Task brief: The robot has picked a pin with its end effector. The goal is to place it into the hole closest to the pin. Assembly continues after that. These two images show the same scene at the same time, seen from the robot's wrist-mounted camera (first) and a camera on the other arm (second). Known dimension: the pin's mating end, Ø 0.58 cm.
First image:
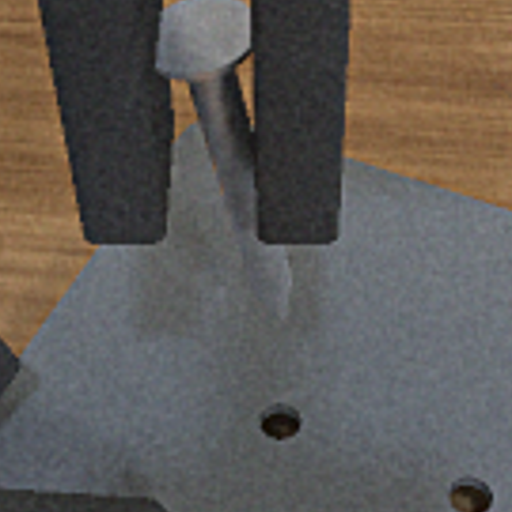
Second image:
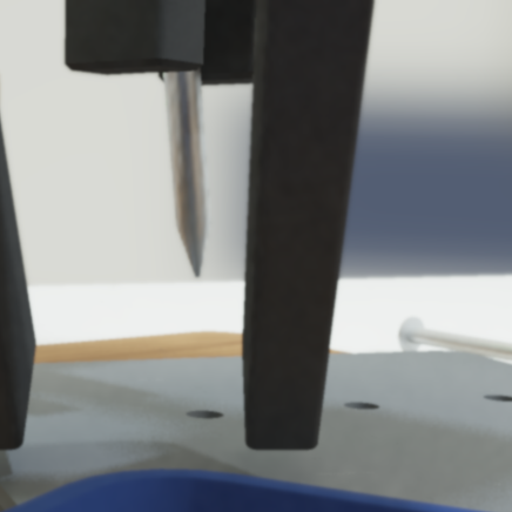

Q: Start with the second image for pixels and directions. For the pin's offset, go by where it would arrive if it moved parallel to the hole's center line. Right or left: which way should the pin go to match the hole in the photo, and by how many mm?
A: Right, 2.0 mm
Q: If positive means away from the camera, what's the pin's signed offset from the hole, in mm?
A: +2.2 mm
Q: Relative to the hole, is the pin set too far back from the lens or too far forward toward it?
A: Too far back from the lens, 2.2 mm.
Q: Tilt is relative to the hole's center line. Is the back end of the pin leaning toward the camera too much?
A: Yes
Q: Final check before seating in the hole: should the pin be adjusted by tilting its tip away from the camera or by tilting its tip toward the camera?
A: It should be adjusted by tilting its tip 7° toward the camera.
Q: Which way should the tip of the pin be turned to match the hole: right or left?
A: Left
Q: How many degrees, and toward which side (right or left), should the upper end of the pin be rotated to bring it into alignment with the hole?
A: 6° to the right
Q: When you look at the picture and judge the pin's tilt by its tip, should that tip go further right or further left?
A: The tip should go further left.
